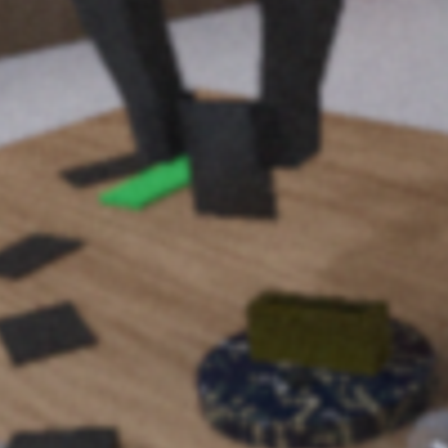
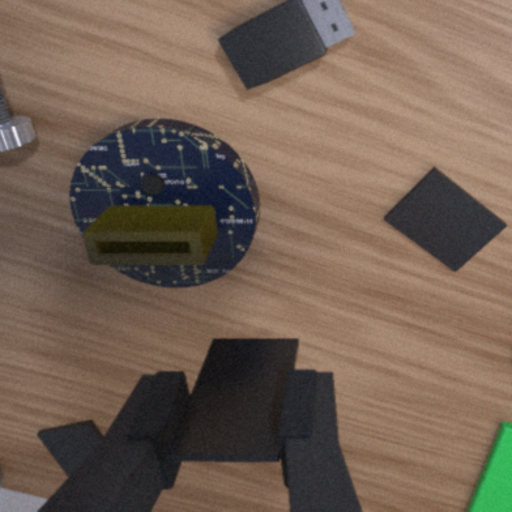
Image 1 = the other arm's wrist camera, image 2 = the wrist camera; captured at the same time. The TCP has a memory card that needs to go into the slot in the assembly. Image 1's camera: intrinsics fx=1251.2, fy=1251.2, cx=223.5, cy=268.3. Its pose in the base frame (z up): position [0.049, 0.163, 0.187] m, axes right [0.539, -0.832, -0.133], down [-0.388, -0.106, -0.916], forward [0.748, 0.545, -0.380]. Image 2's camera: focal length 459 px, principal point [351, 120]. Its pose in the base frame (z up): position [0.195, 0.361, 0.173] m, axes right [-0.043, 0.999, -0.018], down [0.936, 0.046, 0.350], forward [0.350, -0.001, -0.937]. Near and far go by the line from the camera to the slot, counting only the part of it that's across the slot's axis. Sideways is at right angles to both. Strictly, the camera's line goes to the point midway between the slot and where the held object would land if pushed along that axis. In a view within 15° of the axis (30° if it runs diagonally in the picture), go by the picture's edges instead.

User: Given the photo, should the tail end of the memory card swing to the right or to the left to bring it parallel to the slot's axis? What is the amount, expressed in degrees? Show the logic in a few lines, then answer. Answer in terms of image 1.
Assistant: Leading end at [236, 218]
30 mm back along its center line: [221, 107]
If it were straight, that would be at [221, 106]
The difference has a component of 0.1 px to the left
At about 4.02 px/mm, that's 0.1 / 4.02 = 0.0 mm
Its tail end leans asin(0.0 / 30) = 0° that way
Final answer: 0°
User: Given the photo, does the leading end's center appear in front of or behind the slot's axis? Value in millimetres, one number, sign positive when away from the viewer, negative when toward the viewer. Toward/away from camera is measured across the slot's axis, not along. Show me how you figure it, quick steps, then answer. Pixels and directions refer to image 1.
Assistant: Image 1: leading end at [236, 218], slot at [314, 304]
Image 2: leading end at [256, 340], slot at [143, 248]
Let g be the gap along the axis, d the offset away from image 1's camera, and s the offset to the right in image 1
s ≈ -16.4 mm
In image 1 it looks 24.3 mm out along the axis: 0.91 g + 0.41 d + 0.01 s = 24.3
In image 2 it looks 39.5 mm across the axis (right is positive): 0.93 d - 0.37 s = 39.5
Solving: g = 10.7 mm, d = 35.9 mm
Final answer: 35.9
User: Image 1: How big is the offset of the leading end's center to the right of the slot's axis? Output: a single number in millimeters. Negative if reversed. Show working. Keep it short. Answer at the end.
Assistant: Leading end at [236, 218], slot at [314, 304]
Gap along the axis ≈ 10.5 mm
Pushed straight in, it lands at [241, 256]
Its miss has a component of 66.2 px to the left
Scale that way ≈ 4.04 px/mm
Offset = 66.2 / 4.04 = 16.4 mm
Final answer: -16.4
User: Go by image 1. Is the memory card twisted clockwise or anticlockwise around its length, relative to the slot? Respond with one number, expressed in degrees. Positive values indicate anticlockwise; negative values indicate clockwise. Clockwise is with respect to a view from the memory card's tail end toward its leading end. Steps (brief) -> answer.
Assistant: Across its leading end, its midline runs from [196, 215] to [278, 221]
Matched to the slot, that would run from [197, 215] to [277, 222]
So it's rolled about 1° anticlockwise
Final answer: 1
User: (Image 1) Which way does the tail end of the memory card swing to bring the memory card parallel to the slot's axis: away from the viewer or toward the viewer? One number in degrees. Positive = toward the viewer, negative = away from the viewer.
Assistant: -1
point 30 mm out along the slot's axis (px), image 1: [300, 183]
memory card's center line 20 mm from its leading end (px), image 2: [237, 407]
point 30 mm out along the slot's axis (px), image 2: [84, 331]
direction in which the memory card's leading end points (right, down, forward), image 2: [0.03, -0.33, 0.94]
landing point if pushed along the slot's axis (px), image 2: [263, 312]
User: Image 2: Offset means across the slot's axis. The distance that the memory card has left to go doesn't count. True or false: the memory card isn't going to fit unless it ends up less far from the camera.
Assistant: True
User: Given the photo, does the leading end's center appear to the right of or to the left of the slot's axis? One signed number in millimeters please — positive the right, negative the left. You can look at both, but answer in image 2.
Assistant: 39.1
